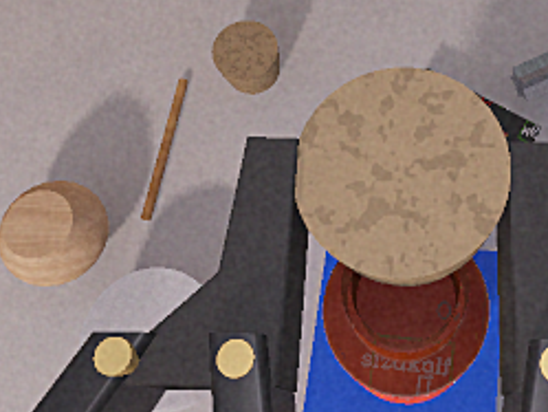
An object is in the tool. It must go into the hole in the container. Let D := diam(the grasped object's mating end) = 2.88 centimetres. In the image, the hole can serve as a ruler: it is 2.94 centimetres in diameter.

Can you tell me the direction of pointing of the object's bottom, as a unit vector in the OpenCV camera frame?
[0.03, 0.38, 0.92]
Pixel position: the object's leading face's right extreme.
[485, 207]
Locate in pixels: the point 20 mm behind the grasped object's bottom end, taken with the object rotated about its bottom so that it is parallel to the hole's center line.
[408, 173]
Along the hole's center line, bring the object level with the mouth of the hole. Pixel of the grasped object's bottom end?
[409, 290]
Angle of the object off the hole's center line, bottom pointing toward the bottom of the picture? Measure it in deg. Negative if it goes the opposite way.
-1
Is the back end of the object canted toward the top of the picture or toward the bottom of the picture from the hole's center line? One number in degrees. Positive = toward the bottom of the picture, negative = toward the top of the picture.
1
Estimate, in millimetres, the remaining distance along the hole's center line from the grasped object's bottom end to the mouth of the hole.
Can't tell exactly from nearly end-on: probably 73 to 97 mm. A look from the side would help.
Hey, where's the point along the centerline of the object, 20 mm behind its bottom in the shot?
[402, 174]
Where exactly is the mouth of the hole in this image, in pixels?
[405, 285]
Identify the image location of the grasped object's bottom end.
[408, 207]
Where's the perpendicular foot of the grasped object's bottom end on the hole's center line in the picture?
[402, 200]
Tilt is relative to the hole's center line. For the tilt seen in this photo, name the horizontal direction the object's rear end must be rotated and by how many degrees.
Right, 2°
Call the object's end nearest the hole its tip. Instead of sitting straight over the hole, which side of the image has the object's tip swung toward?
Right
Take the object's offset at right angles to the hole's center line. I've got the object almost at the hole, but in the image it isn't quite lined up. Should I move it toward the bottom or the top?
top
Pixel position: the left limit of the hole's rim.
[350, 285]
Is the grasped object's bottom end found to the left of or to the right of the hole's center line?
Right
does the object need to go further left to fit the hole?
yes
